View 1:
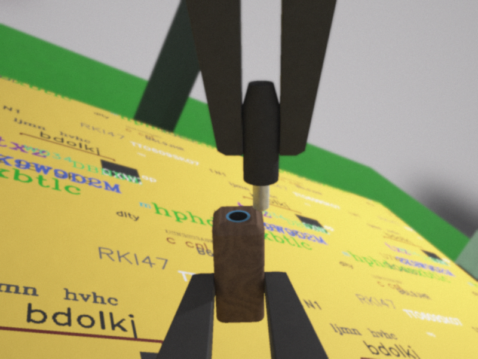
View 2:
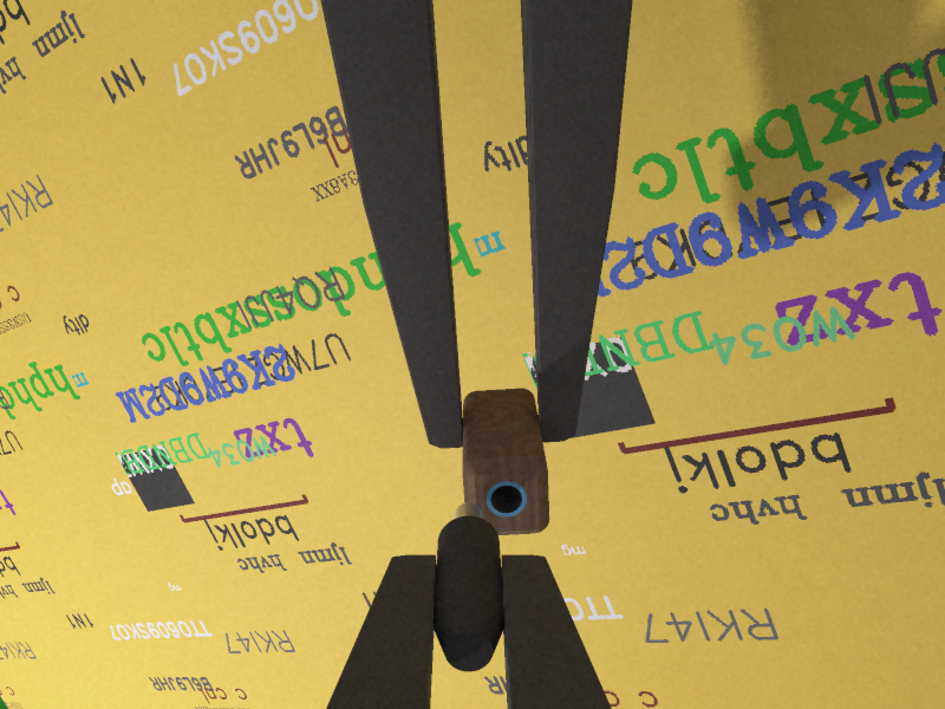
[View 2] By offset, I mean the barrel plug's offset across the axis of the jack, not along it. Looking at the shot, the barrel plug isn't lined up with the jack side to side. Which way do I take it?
Right
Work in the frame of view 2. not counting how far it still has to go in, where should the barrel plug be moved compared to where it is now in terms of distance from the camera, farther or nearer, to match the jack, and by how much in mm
nearer, 1.7 mm
